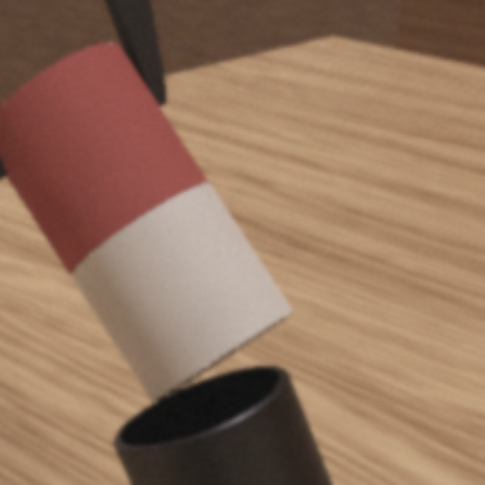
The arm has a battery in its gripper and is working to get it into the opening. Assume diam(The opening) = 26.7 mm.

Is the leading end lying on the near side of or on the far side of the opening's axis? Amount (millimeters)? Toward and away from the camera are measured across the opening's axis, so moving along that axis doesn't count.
far side, 1.9 mm
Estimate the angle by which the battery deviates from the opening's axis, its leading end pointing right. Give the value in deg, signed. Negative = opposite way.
10.5
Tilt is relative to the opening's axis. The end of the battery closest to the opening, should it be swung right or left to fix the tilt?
It should be swung left.
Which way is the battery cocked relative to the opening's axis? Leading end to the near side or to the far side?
near side
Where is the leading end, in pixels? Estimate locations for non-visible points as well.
(223, 359)
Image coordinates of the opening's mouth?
(199, 406)
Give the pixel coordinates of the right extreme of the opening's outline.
(279, 373)
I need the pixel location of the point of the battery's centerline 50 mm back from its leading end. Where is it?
(50, 93)
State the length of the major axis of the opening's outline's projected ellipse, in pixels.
172 px
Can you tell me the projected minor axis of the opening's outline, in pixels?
46 px
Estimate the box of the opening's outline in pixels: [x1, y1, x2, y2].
[120, 368, 280, 446]
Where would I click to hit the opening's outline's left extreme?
(120, 438)
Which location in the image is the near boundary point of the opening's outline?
(207, 429)
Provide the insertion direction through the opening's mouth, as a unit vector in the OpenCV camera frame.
[0.40, 0.89, 0.23]
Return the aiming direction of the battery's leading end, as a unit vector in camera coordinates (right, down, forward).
[0.54, 0.84, -0.05]
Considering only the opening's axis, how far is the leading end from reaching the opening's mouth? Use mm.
4.9 mm
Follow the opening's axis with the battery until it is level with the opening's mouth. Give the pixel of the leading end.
(235, 387)
